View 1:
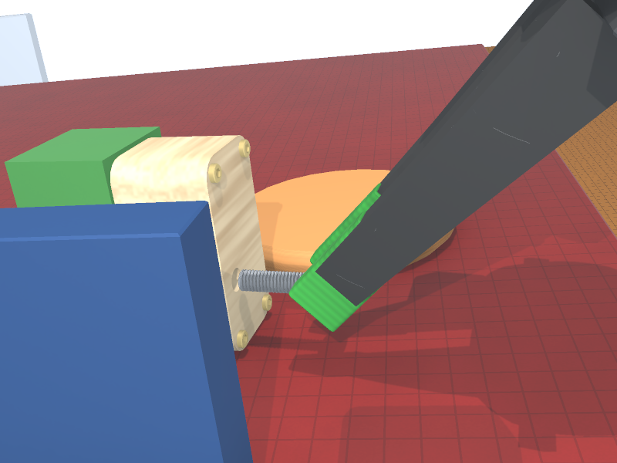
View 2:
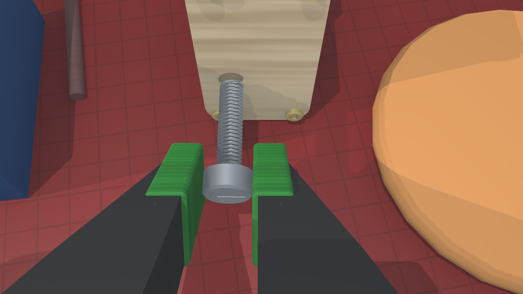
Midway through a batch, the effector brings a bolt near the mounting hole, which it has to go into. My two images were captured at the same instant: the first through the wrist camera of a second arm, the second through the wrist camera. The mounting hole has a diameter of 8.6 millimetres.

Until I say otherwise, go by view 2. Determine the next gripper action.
It's lined up and straight, so slide it straight in.
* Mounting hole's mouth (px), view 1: (236, 279)
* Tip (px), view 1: (242, 280)
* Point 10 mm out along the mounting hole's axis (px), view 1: (262, 280)
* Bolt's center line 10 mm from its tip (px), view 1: (268, 281)
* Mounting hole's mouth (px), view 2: (231, 80)
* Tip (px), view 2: (231, 85)
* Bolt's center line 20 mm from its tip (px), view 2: (229, 140)
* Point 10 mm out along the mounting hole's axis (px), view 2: (230, 106)
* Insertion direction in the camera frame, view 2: [0.00, -0.90, 0.43]
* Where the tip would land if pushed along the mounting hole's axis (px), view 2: (231, 80)
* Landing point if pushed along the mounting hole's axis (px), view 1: (236, 279)
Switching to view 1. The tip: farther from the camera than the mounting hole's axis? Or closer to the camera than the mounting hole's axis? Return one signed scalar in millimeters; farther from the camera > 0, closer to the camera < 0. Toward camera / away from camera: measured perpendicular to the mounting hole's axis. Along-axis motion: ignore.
0.2
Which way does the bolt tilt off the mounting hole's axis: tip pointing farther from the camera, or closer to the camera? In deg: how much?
0°
